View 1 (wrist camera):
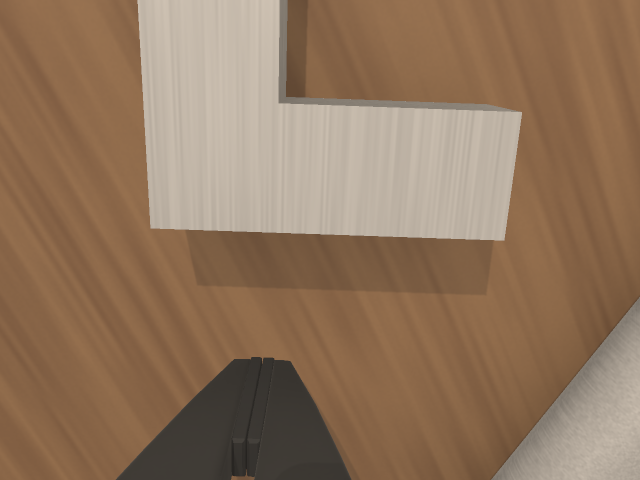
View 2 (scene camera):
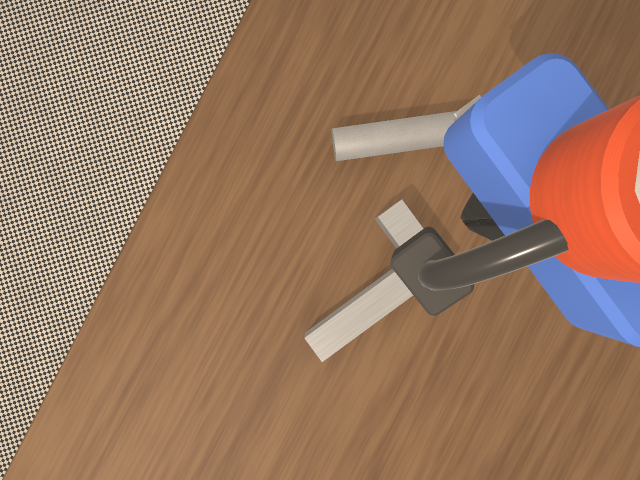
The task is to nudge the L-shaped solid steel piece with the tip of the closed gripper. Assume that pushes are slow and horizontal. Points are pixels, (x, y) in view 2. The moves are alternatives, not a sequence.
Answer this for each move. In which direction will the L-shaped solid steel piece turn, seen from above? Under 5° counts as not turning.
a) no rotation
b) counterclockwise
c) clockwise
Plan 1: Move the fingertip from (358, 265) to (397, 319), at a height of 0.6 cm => b
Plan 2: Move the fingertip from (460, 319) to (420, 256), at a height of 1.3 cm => b
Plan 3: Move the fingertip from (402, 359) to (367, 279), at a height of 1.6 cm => c
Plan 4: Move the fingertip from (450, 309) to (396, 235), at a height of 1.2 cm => b
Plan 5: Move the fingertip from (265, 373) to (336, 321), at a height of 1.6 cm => a
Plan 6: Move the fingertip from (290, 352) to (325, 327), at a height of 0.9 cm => a
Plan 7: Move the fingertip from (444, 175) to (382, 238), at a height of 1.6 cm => b
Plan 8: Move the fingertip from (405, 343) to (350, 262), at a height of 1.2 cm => c
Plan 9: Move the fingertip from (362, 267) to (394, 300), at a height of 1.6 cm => b
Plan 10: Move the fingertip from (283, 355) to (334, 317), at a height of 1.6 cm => a
